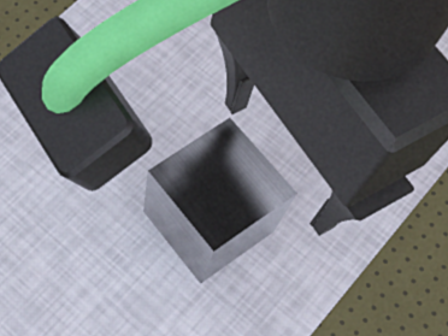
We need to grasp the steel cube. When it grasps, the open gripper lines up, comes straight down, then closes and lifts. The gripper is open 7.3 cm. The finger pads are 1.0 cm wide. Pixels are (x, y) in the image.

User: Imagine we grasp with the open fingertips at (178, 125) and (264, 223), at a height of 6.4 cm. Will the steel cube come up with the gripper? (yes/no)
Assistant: no
